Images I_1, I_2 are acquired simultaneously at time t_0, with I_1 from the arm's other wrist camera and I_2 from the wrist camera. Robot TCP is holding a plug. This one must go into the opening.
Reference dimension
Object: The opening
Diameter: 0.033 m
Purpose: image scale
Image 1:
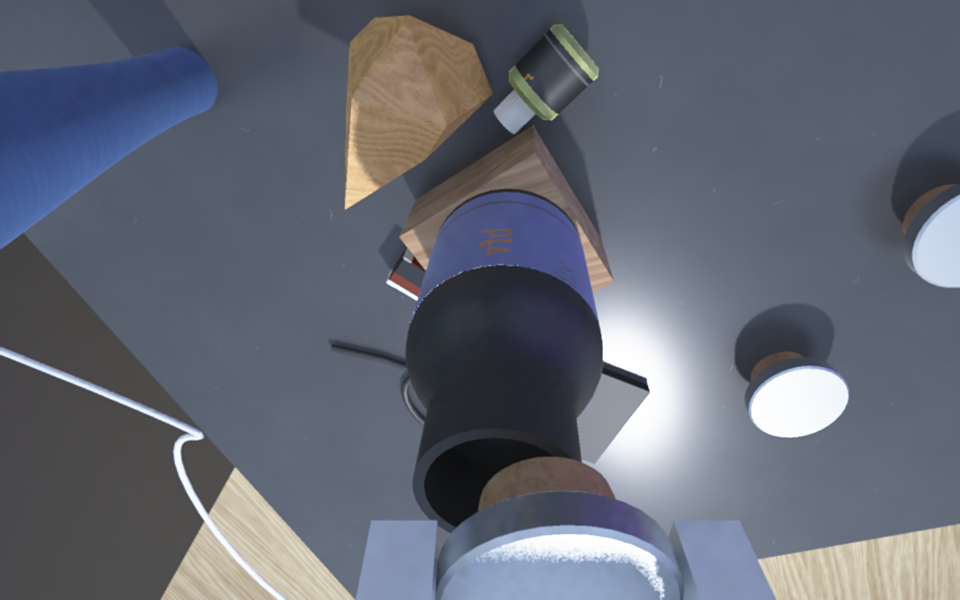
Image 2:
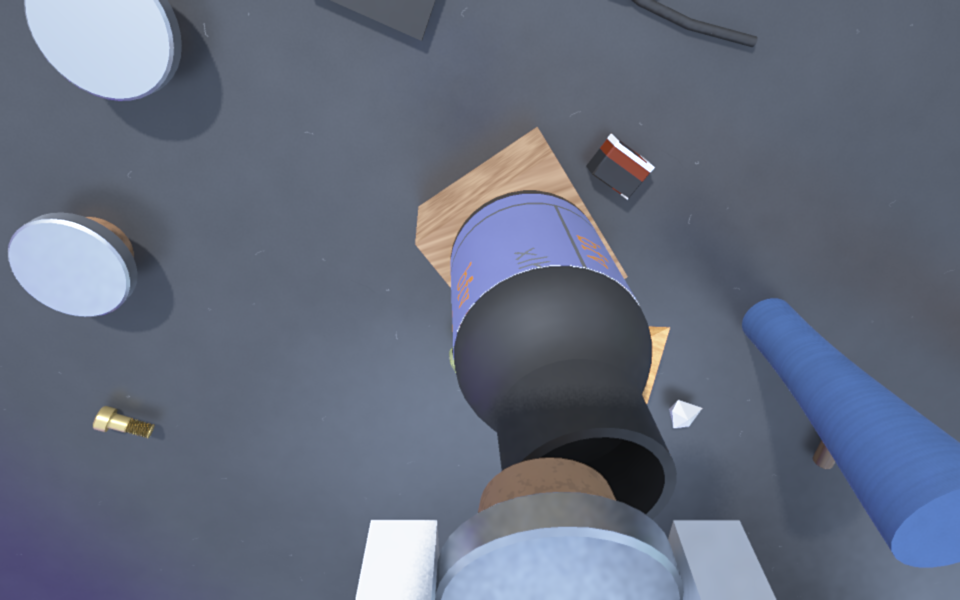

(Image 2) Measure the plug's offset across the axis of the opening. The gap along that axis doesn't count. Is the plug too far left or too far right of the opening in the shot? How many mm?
Left, 10.2 mm
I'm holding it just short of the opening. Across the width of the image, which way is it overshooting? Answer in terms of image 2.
To the left.
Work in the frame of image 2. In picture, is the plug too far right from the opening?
No
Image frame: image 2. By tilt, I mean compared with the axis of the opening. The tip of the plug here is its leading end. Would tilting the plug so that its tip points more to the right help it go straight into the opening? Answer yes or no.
no
